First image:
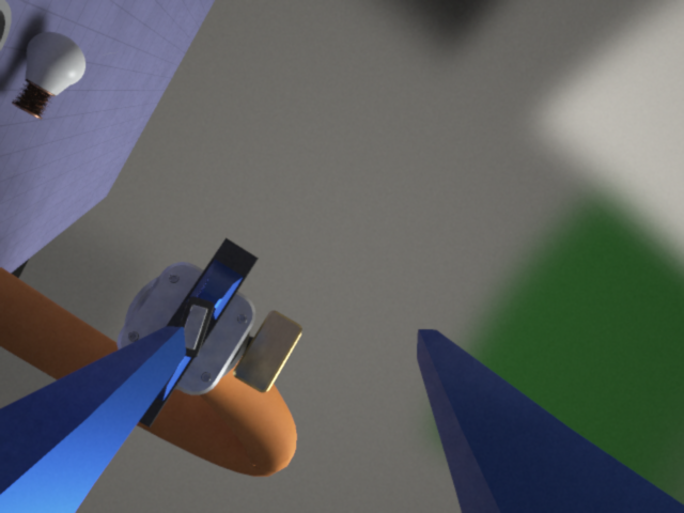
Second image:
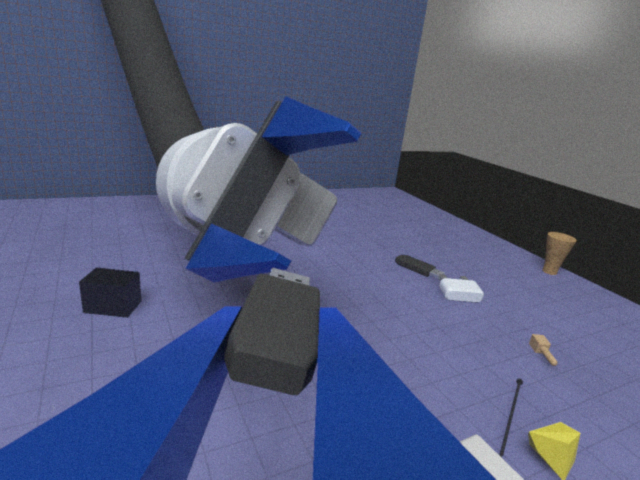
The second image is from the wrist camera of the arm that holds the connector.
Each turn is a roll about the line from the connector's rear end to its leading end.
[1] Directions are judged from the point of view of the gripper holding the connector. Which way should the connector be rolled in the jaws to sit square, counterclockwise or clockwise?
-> counterclockwise
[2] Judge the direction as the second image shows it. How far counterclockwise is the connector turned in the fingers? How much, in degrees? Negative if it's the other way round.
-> -15.0
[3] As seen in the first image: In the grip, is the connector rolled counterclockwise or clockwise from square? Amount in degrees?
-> counterclockwise, 15.0°
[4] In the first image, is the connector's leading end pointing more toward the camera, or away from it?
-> toward
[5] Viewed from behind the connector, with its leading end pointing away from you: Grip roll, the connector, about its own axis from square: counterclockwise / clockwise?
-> clockwise
